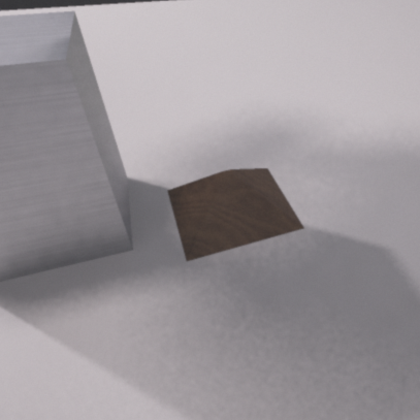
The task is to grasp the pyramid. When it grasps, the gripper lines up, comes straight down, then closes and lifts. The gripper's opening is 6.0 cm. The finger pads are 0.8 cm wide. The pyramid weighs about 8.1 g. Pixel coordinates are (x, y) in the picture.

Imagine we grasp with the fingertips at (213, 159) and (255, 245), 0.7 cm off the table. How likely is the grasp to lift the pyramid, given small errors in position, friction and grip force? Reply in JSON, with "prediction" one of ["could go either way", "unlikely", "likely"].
{"prediction": "unlikely"}
